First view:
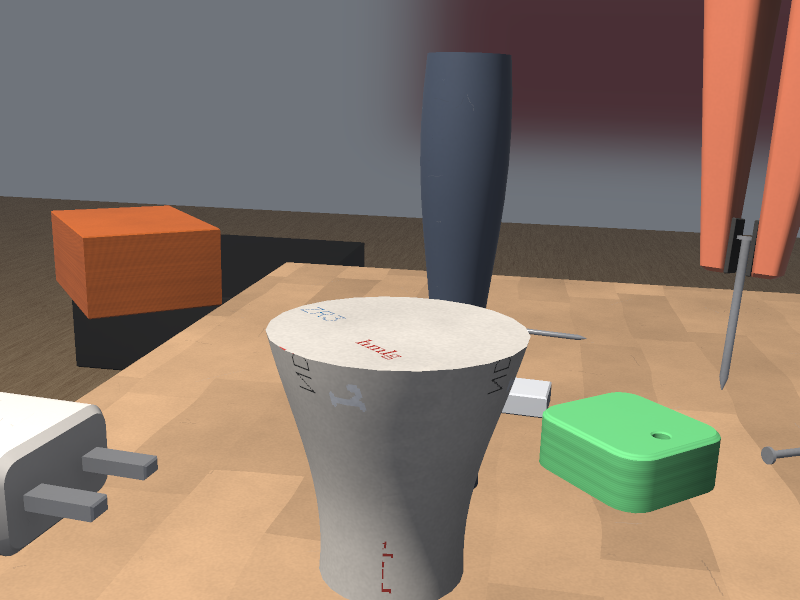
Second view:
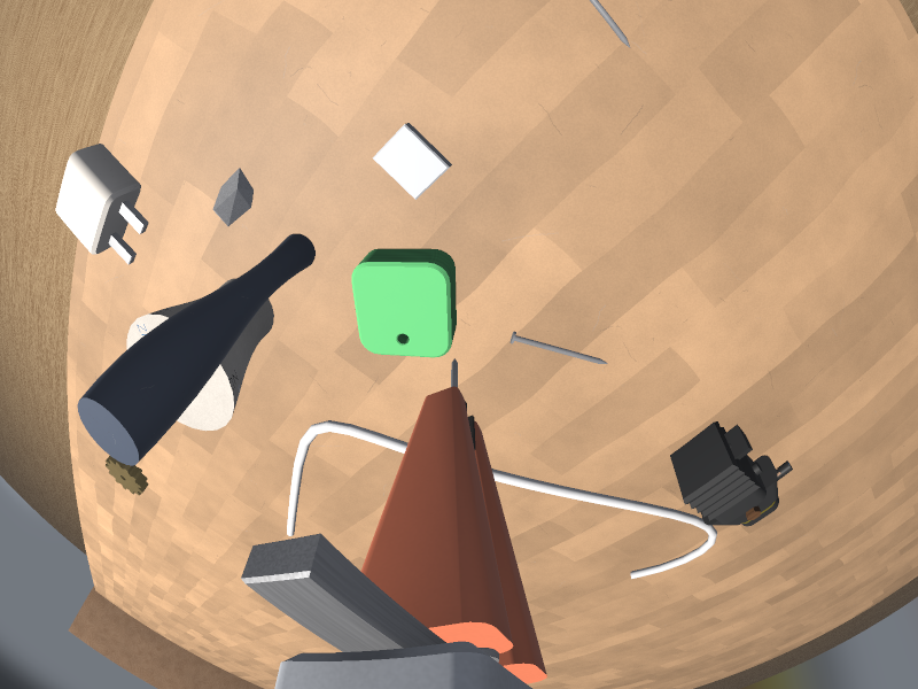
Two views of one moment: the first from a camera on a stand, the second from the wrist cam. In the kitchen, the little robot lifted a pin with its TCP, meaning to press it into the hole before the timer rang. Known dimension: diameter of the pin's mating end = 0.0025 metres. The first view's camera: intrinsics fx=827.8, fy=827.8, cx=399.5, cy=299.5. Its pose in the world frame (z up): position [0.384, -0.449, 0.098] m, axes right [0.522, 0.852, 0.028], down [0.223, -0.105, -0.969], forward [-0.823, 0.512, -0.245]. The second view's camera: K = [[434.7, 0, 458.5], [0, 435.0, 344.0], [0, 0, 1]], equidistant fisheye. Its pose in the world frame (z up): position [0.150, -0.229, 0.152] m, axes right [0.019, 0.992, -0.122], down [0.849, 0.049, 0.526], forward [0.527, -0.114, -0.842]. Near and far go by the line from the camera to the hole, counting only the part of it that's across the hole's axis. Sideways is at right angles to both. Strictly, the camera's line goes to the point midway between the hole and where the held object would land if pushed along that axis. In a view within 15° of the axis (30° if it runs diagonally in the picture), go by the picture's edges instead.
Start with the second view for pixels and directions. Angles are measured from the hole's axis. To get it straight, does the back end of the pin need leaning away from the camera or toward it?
Away from the camera
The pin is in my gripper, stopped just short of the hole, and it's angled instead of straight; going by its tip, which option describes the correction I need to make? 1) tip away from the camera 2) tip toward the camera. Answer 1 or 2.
2
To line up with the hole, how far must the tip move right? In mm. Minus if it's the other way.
-21.5
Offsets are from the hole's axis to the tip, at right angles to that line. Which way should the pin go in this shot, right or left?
It should go left.
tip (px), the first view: [721, 389]
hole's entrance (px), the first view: [661, 435]
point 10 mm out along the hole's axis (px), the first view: [665, 401]
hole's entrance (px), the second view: [403, 339]
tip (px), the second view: [454, 358]
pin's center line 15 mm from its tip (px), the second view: [454, 380]
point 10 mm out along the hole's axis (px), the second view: [397, 353]
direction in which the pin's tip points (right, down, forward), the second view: [0.00, -0.48, 0.87]
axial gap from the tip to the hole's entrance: 10.1 mm
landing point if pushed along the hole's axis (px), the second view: [458, 344]
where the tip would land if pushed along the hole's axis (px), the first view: [717, 422]
